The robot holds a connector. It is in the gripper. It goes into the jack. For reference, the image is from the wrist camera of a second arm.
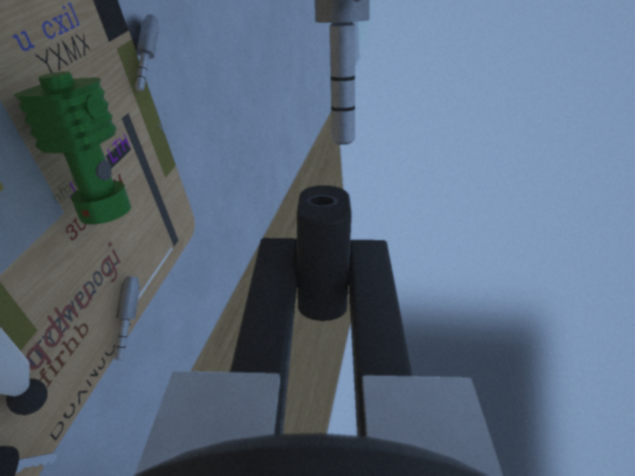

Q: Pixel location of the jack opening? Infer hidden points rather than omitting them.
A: [322, 200]

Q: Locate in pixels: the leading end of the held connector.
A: [343, 142]

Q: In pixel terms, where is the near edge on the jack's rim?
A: [321, 205]

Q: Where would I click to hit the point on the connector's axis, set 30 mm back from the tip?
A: [342, 21]

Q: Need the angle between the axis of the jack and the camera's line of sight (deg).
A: 68°

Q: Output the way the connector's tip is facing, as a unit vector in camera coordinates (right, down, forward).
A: [0.04, 0.88, 0.47]

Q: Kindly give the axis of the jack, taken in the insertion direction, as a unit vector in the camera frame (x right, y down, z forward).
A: [-0.01, 0.89, 0.45]

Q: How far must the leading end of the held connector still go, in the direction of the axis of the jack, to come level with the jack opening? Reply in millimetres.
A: 17.3 mm

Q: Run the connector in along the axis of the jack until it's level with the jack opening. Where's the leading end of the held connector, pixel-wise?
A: [341, 201]

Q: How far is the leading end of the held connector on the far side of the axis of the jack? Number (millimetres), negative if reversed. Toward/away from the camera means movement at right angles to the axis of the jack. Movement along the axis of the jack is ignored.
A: -0.2

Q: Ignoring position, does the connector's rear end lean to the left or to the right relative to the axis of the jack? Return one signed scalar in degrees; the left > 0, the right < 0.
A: 3

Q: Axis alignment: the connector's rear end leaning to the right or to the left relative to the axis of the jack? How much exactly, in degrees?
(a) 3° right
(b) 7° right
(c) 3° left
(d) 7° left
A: c

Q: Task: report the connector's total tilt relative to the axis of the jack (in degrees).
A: 3°
